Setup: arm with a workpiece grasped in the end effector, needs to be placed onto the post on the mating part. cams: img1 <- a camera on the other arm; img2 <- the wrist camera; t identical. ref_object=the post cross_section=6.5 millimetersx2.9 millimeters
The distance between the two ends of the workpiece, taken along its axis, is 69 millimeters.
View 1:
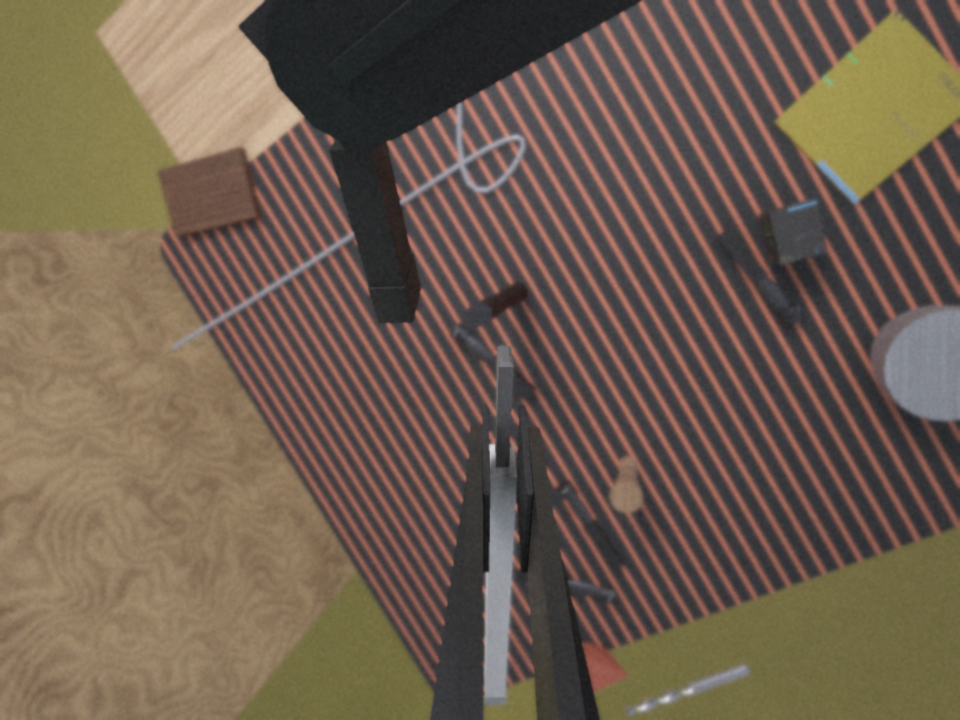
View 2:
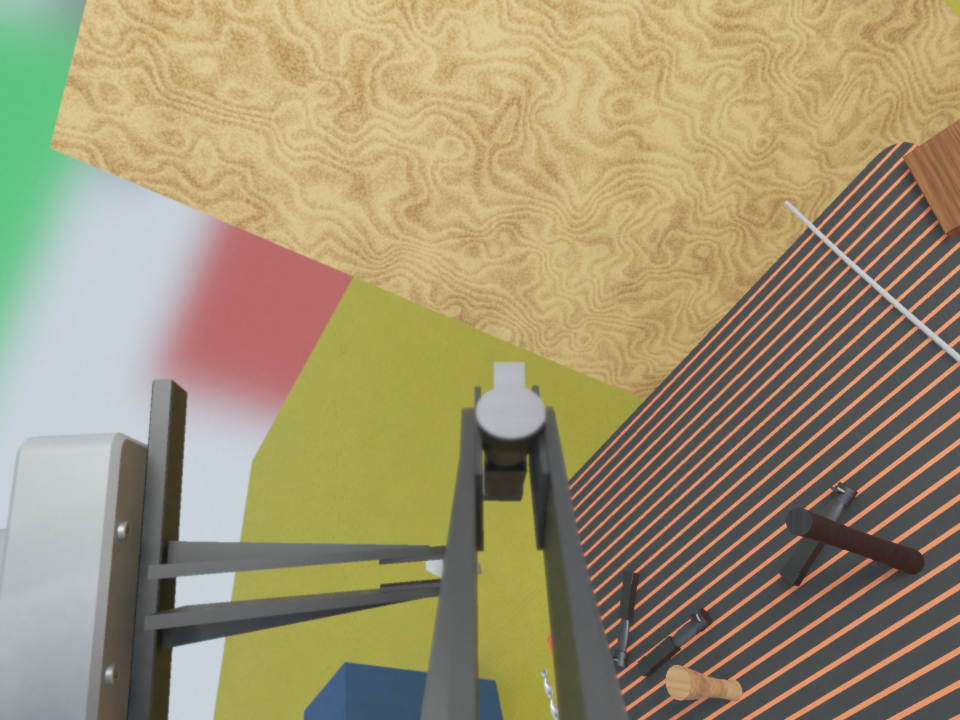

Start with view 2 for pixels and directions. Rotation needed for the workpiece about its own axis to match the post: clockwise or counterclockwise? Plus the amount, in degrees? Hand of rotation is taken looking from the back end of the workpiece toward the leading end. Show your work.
Across its leading end, its midline runs from [482, 488] to [521, 488]
Matched to the post, that would run from [482, 490] to [521, 486]
So it's rolled about 7° clockwise
Final answer: 7 degrees counterclockwise
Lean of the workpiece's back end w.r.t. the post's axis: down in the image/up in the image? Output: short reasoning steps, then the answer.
Leading end at [501, 488]
50 mm back along its center line: [507, 440]
If it were straight, that would be at [543, 464]
The difference has a component of 23.2 px up in the image
At about 4.9 px/mm, that's 23.2 / 4.9 = 4.7 mm
Its back end leans asin(4.7 / 50) = 5° that way, so its leading end points down in the image
Final answer: Up
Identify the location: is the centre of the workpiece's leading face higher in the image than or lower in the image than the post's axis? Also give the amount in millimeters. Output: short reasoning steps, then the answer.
Leading end at [501, 488], post at [469, 569]
Gap along the axis ≈ 4.4 mm
Pushed straight on, it lands at [499, 489]
Its miss has a component of 80.1 px up in the image
Scale that way ≈ 3.7 px/mm
Offset = 80.1 / 3.7 = 21.6 mm
Final answer: 21.6 mm higher
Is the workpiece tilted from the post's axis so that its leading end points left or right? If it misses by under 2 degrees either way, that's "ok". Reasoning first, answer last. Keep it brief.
Leading end at [501, 488]
50 mm back along its center line: [507, 440]
If it were straight, that would be at [543, 464]
The difference has a component of 34.8 px left
At about 4.82 px/mm, that's 34.8 / 4.82 = 7.2 mm
Its back end leans asin(7.2 / 50) = 8° that way, so its leading end points right
Final answer: Right
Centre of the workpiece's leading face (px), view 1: [400, 305]
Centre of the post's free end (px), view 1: [505, 353]
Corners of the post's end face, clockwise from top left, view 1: [500, 345], [508, 345], [509, 361], [502, 361]
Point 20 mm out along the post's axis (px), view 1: [508, 261]
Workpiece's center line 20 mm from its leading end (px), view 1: [378, 220]
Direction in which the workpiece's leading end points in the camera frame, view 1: [0.11, 0.70, 0.71]
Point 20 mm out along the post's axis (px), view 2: [479, 571]
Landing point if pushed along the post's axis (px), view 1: [402, 323]
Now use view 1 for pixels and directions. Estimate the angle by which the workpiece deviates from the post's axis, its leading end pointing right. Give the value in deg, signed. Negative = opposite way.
6
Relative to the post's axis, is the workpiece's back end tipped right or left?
Left
